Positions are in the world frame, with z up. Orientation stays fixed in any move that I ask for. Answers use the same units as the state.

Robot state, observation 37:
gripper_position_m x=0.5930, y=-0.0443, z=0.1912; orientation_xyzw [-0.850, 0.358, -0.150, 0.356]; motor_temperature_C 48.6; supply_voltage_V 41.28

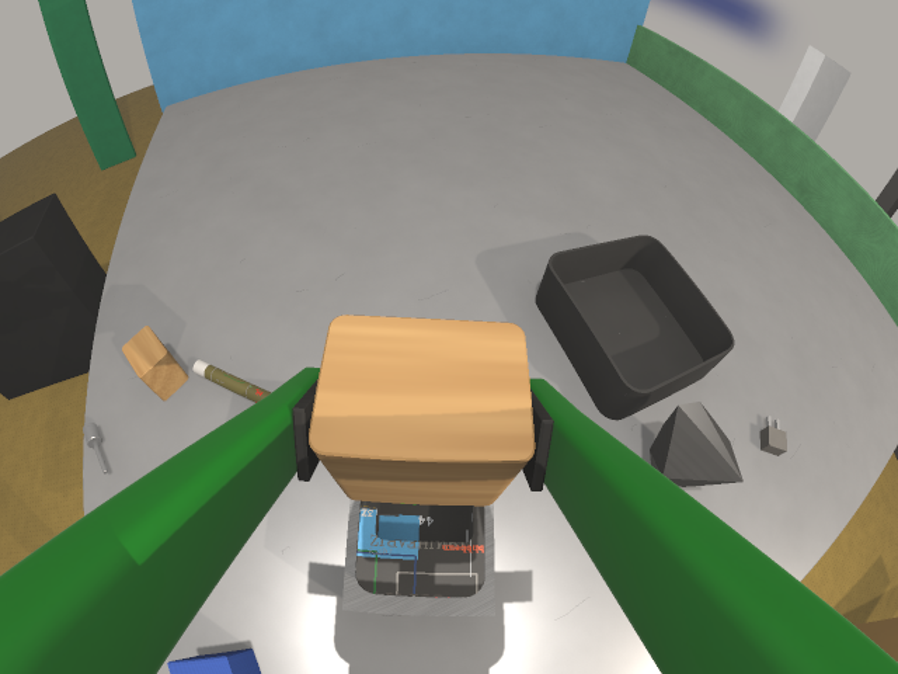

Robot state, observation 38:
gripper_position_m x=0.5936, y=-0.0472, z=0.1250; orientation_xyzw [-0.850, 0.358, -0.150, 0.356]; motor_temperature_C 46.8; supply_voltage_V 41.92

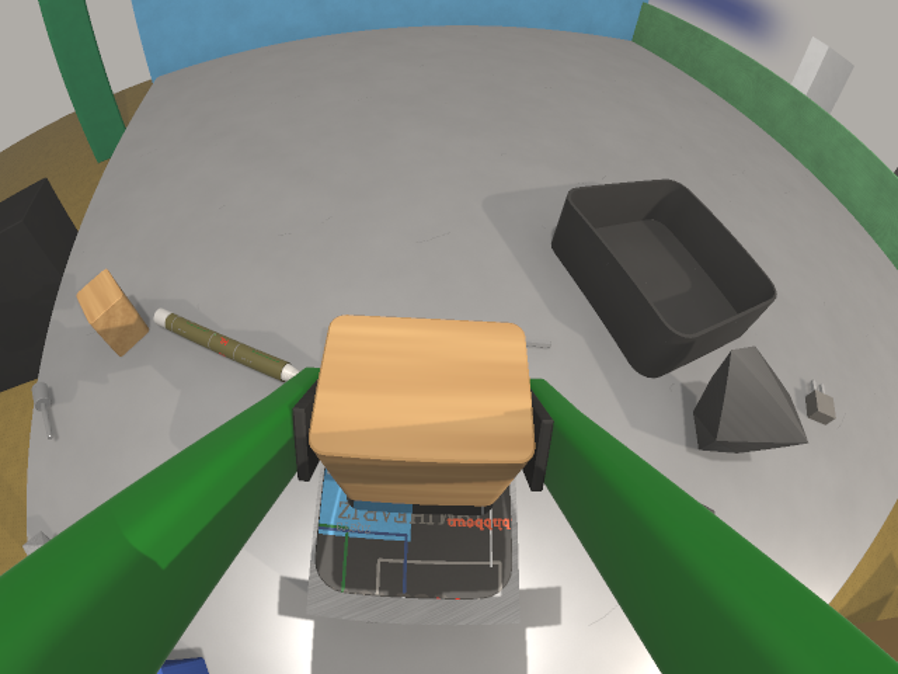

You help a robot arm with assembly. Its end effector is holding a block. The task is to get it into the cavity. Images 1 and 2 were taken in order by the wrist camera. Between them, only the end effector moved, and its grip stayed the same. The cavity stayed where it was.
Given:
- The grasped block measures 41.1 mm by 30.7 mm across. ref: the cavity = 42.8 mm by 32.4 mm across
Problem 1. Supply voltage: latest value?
41.92 V

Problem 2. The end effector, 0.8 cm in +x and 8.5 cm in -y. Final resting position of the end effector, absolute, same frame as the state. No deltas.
x=0.6016, y=-0.1322, z=0.1250

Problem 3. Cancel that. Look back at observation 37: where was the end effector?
x=0.5930, y=-0.0443, z=0.1912
